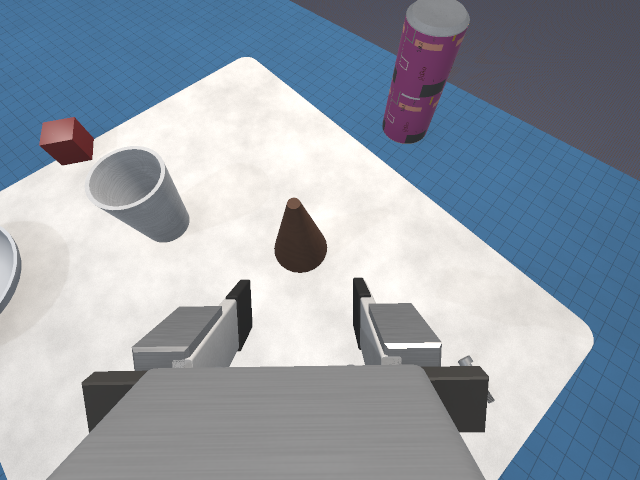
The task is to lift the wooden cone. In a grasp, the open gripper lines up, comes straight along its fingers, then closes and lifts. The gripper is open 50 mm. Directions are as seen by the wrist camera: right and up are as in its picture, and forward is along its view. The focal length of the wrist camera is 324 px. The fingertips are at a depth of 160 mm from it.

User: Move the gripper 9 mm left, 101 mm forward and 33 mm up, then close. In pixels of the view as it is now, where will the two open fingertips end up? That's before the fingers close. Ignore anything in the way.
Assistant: (266, 237) and (328, 236)

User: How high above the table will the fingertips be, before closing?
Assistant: 63 mm

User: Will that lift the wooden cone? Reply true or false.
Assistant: false

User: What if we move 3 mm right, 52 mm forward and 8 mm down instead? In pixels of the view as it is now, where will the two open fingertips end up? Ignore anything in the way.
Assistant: (272, 299) and (348, 298)

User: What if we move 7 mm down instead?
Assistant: (251, 318) and (352, 316)

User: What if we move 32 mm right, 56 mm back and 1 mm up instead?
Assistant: (314, 334) and (470, 331)

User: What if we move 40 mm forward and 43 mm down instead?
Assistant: (265, 360) and (346, 359)

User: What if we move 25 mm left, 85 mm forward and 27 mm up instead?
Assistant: (242, 245) and (308, 244)

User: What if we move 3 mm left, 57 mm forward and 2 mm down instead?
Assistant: (264, 289) and (339, 288)

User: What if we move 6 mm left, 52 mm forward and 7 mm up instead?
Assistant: (259, 277) and (335, 276)

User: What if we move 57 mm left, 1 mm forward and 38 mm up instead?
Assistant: (137, 227) and (237, 225)
